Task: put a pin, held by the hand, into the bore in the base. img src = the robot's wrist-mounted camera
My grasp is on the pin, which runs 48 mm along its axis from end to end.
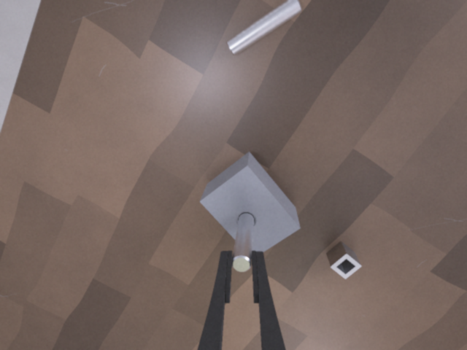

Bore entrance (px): (246, 220)
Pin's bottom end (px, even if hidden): (246, 219)
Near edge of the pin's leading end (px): (246, 213)
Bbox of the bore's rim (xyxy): [237, 212, 254, 227]
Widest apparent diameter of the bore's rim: 17 px
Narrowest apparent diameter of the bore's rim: 15 px
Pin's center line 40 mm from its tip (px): (242, 255)
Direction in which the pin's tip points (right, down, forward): [0.08, -0.36, 0.93]
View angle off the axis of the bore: 29°
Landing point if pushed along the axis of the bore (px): (246, 216)
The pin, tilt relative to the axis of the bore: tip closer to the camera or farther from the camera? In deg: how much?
0°
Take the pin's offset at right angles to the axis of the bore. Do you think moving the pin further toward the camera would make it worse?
Yes
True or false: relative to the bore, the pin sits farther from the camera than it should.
False
